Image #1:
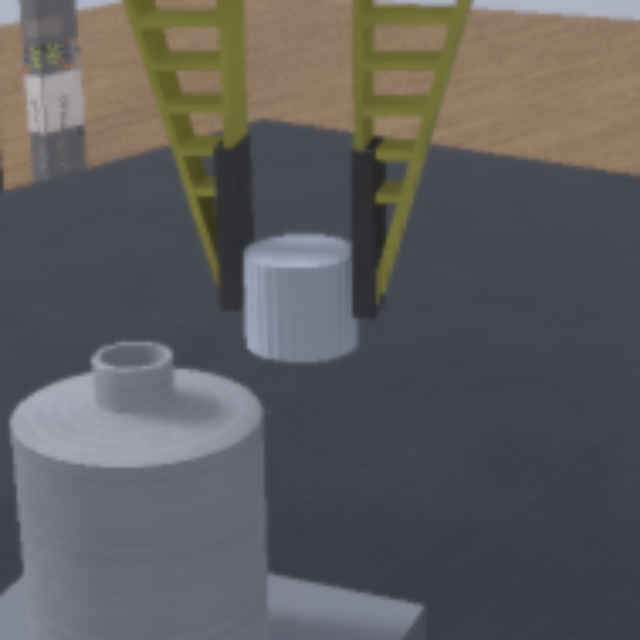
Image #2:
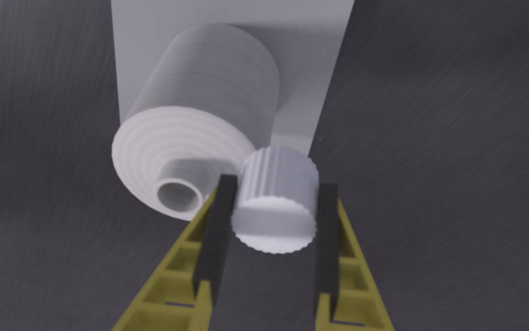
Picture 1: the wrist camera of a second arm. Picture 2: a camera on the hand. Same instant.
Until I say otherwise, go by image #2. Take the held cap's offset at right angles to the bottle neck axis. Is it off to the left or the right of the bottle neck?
right
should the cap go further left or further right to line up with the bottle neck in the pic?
further left
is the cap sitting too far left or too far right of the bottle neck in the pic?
too far right
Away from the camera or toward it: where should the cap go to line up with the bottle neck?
Away from it
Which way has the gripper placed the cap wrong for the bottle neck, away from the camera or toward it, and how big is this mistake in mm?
Toward the camera, 20.9 mm.
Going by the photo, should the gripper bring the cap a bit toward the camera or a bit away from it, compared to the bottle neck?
A bit away from the camera, 20.9 mm.
